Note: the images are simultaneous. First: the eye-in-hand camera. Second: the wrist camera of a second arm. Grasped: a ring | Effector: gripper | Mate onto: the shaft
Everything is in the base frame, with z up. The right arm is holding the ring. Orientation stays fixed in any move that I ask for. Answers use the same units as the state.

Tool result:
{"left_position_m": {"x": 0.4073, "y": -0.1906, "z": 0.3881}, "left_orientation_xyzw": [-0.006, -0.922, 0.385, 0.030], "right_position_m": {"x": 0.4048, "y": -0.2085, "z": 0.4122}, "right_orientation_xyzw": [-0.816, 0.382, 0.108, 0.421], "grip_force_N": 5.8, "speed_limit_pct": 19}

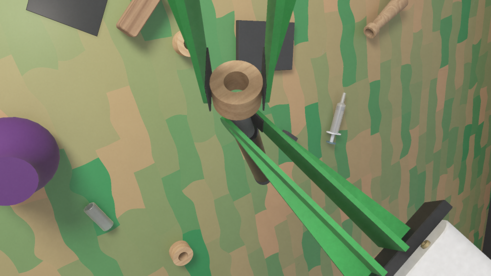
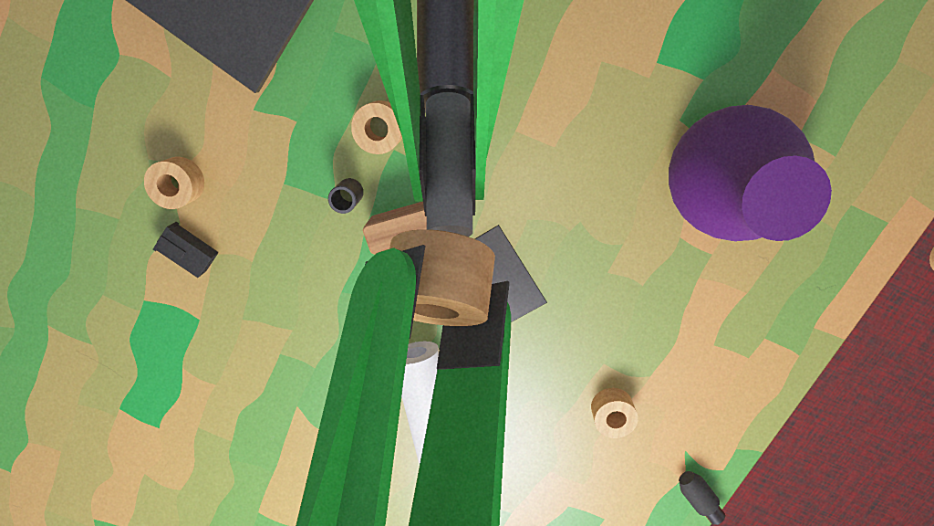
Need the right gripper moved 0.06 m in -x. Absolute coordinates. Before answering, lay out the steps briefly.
Now at {"x": 0.4048, "y": -0.2085, "z": 0.4122}
Move by {"x": -0.0600, "y": 0.0000, "z": 0.0000}
x: 0.4048 - 0.0600 = 0.3448
y: -0.2085 + 0.0000 = -0.2085
z: 0.4122 + 0.0000 = 0.4122
Answer: {"x": 0.3448, "y": -0.2085, "z": 0.4122}
